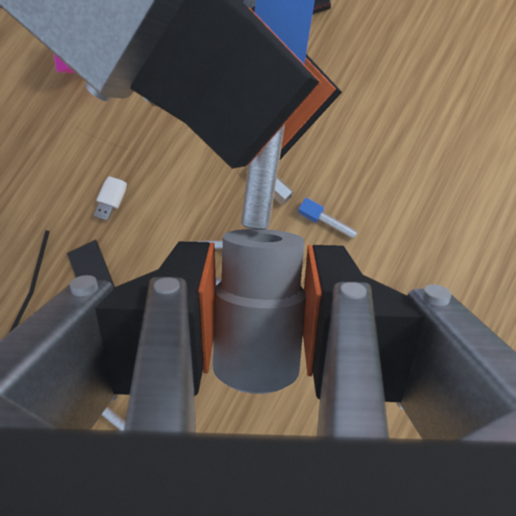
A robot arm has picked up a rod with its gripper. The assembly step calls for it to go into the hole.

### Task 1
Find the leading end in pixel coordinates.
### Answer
[254, 226]
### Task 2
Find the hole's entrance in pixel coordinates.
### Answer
[263, 237]
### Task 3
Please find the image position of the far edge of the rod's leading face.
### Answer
[255, 222]
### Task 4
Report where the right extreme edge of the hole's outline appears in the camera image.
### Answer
[282, 238]
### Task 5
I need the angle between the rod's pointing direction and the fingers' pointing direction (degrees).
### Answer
55°
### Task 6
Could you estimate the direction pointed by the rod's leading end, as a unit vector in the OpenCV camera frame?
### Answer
[-0.14, 0.93, 0.33]
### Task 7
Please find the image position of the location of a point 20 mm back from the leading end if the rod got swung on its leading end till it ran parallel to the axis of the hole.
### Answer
[259, 137]
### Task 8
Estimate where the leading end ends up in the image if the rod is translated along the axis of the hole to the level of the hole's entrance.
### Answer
[254, 234]
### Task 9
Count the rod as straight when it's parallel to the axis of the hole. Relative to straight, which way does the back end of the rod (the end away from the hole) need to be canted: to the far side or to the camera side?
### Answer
Far side
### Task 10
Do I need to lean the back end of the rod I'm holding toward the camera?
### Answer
No.
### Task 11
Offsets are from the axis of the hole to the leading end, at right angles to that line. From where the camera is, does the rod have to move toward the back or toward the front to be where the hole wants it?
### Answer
front
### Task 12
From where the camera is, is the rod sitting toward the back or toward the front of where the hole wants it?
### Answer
back
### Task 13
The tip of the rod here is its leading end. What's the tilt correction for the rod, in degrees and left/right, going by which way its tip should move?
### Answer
5° right
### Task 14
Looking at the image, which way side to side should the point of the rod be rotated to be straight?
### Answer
Right
